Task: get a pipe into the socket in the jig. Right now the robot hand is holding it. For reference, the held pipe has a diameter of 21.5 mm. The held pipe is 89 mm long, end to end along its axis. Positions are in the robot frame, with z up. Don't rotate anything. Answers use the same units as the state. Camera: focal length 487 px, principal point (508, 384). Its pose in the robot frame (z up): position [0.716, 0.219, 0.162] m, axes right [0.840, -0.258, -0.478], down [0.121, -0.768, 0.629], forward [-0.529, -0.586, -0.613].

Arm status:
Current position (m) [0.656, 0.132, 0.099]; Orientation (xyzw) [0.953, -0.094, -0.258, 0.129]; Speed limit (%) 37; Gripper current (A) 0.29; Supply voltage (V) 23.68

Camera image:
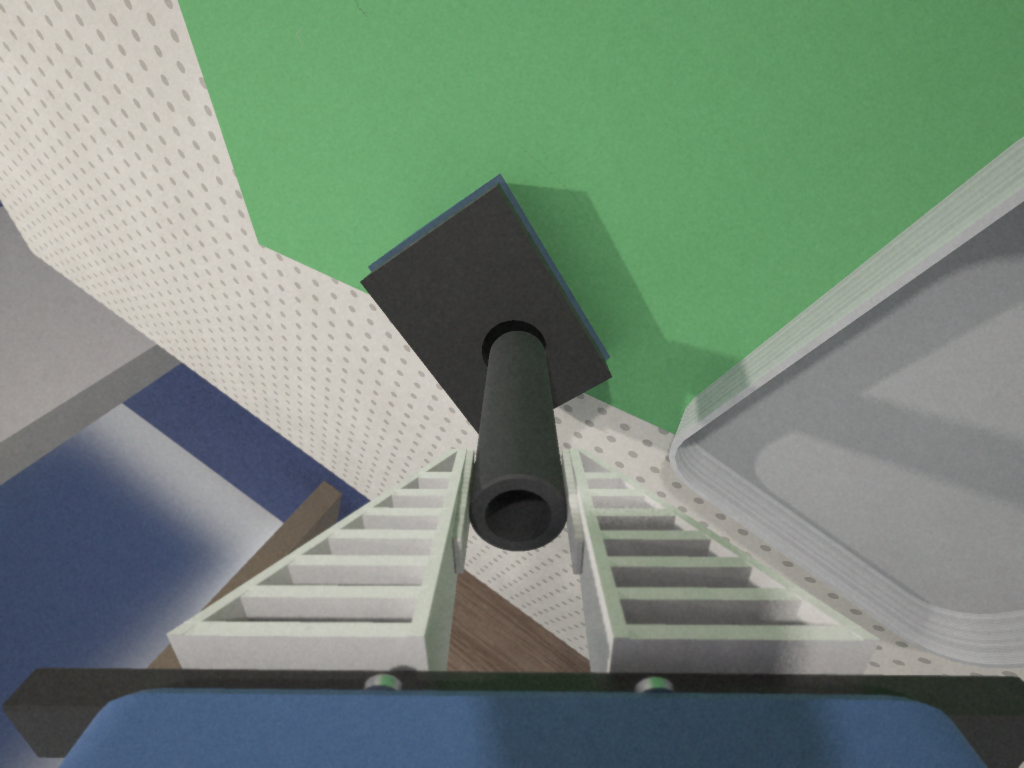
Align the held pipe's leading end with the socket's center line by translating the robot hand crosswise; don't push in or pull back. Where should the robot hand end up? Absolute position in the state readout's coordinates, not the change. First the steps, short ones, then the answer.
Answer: Now at [0.656, 0.132, 0.099]
Move by [-0.001, 0.000, 0.001]
x: 0.656 - 0.001 = 0.655
y: 0.132 + 0.000 = 0.132
z: 0.099 + 0.001 = 0.100
Answer: [0.655, 0.132, 0.100]
